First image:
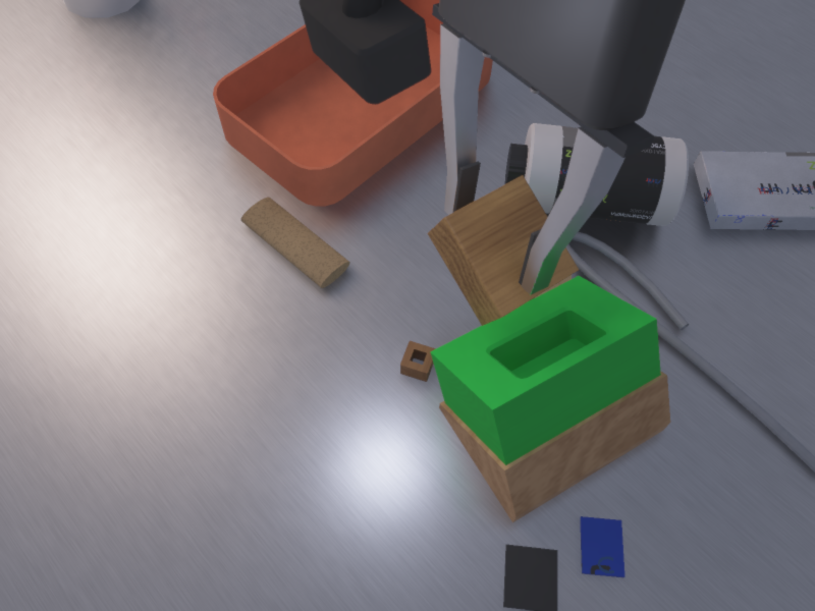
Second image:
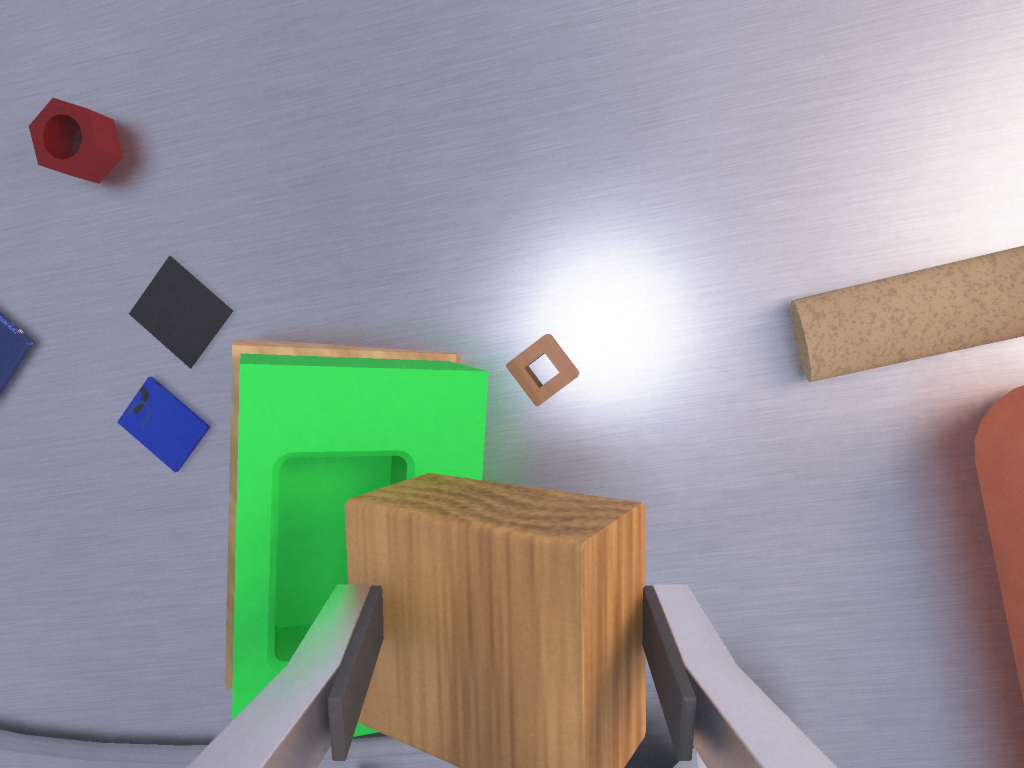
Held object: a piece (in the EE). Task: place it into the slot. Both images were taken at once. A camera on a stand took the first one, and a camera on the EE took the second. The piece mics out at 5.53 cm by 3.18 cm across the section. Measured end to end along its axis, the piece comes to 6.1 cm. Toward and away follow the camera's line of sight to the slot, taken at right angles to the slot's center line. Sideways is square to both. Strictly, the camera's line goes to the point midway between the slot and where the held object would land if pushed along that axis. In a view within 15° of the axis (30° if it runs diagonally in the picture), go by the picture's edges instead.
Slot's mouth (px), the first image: (546, 340)
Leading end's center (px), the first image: (529, 298)
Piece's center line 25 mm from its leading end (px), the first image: (507, 260)
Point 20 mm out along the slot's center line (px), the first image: (541, 311)
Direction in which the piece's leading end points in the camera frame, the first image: [0.51, 0.86, -0.01]
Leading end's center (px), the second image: (395, 590)
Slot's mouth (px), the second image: (343, 559)
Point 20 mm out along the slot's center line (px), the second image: (354, 587)
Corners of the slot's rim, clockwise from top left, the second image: (280, 459), (409, 456), (399, 649), (274, 667)
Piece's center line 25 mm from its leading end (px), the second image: (474, 611)
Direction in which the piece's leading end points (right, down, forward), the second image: [-0.84, -0.03, 0.54]
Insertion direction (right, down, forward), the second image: [-0.38, -0.11, 0.92]
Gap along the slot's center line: 24.6 mm
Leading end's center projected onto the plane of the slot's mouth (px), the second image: (377, 556)
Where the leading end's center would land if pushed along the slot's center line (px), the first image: (536, 333)
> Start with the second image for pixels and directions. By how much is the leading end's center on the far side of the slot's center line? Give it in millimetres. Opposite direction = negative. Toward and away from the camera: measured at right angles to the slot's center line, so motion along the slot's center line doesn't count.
3.9
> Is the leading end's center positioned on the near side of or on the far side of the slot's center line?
Far side
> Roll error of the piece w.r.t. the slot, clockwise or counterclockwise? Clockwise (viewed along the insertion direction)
Counterclockwise
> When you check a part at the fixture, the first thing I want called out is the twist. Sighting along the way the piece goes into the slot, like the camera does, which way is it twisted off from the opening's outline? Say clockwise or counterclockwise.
counterclockwise
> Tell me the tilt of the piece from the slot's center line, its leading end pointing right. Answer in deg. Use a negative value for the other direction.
-33
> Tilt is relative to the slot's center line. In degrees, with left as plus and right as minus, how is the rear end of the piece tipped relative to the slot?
-33°
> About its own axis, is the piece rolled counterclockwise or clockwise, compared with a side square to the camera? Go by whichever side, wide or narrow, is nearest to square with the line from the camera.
Counterclockwise
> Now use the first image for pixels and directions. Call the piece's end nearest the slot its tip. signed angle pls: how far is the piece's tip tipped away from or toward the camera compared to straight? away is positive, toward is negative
-29°
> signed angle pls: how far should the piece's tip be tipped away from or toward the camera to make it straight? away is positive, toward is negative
+29°
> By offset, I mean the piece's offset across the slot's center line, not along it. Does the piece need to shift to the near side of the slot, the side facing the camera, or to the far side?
near
